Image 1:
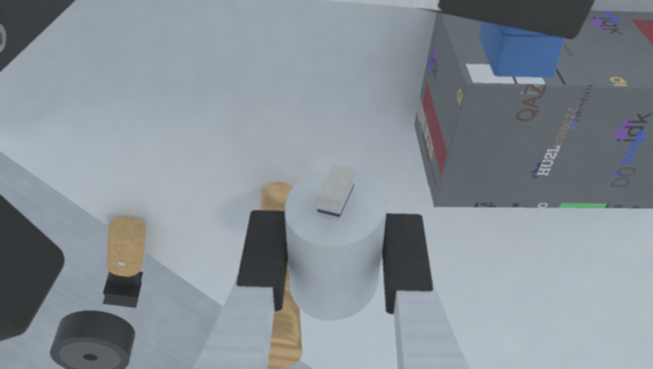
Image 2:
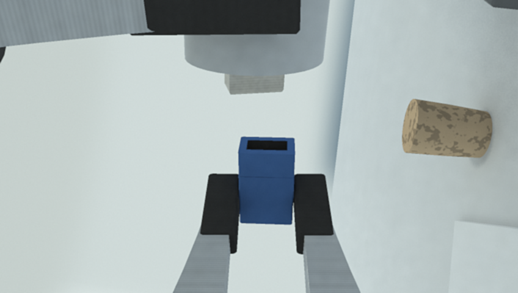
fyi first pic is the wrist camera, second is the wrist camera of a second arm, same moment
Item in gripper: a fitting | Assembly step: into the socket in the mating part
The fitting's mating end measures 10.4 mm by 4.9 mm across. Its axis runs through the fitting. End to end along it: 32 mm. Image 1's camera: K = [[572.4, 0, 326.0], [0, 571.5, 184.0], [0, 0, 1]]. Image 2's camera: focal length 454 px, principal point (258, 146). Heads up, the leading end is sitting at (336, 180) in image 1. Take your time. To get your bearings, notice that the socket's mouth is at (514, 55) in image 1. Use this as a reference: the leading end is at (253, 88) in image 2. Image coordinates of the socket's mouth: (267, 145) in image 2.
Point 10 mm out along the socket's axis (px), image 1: (502, 103)
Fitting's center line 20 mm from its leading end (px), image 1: (335, 244)
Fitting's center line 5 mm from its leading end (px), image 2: (254, 63)
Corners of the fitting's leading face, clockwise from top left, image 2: (225, 85), (275, 83), (282, 91), (230, 94)
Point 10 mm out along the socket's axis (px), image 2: (267, 112)
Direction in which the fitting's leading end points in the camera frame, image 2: [-0.04, 0.88, 0.47]
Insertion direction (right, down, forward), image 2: [0.00, 0.88, 0.47]
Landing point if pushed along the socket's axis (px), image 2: (254, 210)
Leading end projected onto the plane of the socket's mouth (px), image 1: (339, 56)

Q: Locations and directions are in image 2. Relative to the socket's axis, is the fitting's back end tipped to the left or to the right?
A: Right

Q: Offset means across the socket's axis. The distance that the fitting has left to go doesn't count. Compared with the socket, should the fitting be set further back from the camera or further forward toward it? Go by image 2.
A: Further back

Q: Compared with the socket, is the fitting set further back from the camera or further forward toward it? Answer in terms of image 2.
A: Further forward

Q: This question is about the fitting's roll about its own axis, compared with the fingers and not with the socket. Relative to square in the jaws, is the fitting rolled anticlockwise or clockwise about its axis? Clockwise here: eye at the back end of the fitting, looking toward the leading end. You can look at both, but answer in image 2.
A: Anticlockwise

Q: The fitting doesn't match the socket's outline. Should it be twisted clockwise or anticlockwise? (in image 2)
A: clockwise

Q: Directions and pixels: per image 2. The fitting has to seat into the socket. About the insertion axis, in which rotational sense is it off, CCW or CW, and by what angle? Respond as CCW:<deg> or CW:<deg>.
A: CCW:17
